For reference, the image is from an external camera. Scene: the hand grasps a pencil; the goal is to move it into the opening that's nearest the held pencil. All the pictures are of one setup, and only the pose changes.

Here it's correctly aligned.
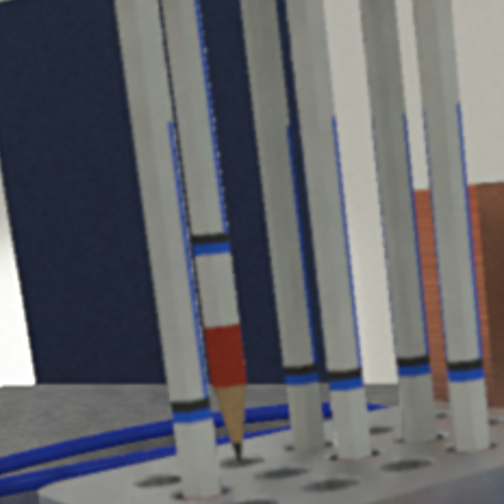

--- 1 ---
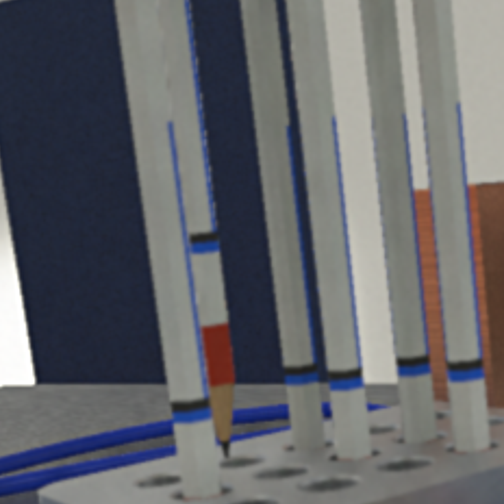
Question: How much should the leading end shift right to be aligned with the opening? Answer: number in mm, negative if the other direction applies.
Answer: 2.3

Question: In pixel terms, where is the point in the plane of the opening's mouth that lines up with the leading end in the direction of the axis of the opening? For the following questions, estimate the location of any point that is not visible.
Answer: [227, 461]

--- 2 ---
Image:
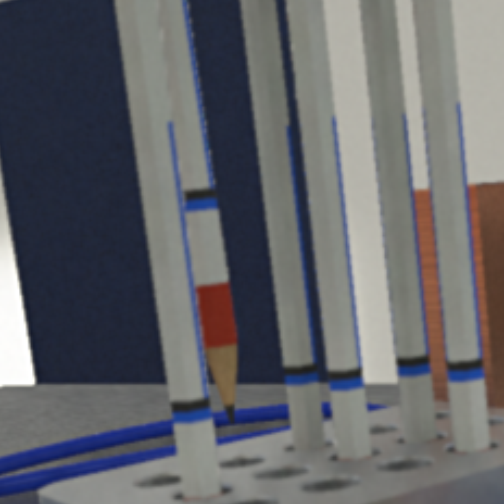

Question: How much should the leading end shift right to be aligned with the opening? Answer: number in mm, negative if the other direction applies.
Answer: 0.5

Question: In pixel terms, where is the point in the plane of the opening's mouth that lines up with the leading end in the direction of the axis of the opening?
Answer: [237, 465]

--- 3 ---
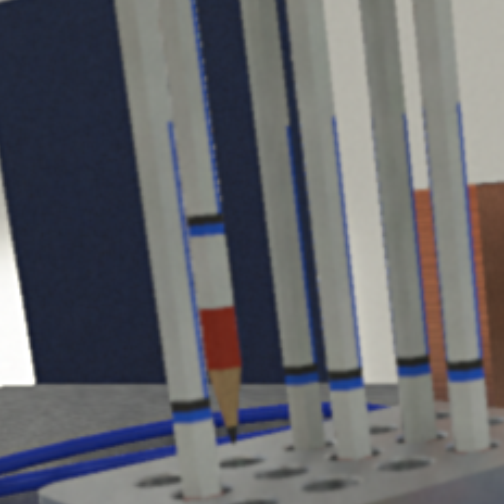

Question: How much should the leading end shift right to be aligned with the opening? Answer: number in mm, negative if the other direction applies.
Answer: 0.6

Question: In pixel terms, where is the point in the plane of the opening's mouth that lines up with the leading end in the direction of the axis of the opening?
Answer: [236, 462]
